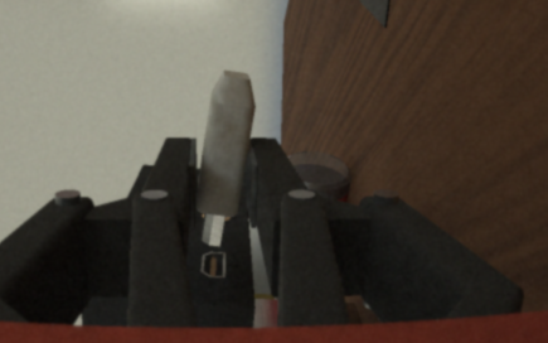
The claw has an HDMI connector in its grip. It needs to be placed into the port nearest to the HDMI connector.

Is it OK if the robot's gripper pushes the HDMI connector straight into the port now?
No. Tilt the HDMI connector's tail end 5° left, pivoting on its tip. Roll it 2° clockwise, as seen from its tail end. Shift the HDMI connector 1.3 mm right. Then slide it straight in.
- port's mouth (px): (213, 264)
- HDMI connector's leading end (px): (210, 235)
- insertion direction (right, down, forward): [-0.06, 0.97, 0.25]
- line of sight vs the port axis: 65°
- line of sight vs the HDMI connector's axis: 68°
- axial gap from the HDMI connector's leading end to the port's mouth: 8.2 mm
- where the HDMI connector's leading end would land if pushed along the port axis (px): (208, 263)
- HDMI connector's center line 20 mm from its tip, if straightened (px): (215, 161)
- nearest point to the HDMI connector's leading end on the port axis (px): (215, 235)
